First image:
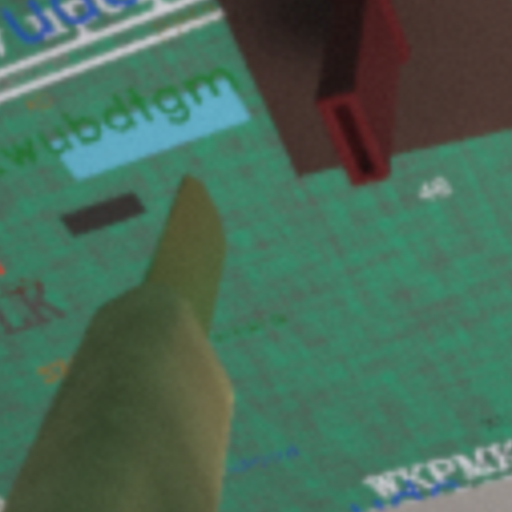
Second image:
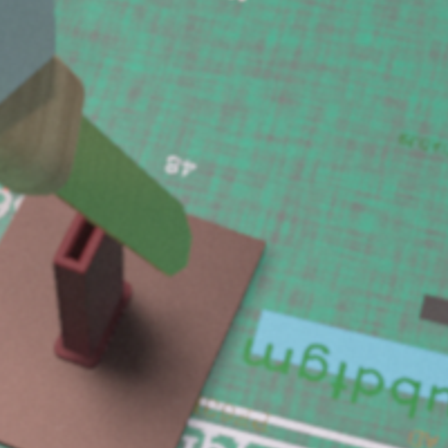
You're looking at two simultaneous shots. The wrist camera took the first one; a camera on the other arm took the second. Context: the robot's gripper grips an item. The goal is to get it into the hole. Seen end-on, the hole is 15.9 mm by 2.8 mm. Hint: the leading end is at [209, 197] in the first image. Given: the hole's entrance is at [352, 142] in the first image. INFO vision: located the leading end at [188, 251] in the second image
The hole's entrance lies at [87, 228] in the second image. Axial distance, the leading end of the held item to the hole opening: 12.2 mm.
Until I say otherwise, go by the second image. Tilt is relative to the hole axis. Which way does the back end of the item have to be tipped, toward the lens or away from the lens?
Away from the lens
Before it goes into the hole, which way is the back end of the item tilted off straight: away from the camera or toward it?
The back end is tilted 15° toward the camera.
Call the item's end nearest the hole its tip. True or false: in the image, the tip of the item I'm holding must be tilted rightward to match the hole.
False
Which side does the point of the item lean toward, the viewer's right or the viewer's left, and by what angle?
The viewer's right, 22°
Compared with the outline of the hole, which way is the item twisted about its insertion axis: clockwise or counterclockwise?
It's twisted counterclockwise.
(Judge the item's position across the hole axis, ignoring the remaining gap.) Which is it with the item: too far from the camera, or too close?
Too close to the camera, 13 mm.
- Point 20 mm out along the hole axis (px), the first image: [342, 219]
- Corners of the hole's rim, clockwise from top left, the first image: [331, 109], [345, 106], [373, 173], [359, 176]
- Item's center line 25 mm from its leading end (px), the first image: [195, 245]
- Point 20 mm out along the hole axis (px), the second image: [84, 172]
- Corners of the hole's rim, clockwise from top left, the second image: [96, 196], [108, 200], [78, 260], [66, 255]
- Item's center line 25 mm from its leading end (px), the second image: [142, 214]
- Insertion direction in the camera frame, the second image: [0.01, 0.38, 0.92]
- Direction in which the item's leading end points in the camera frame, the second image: [0.38, 0.13, 0.92]
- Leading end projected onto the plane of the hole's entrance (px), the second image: [186, 283]
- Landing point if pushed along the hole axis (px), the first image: [222, 152]
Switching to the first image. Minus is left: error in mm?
-23 mm
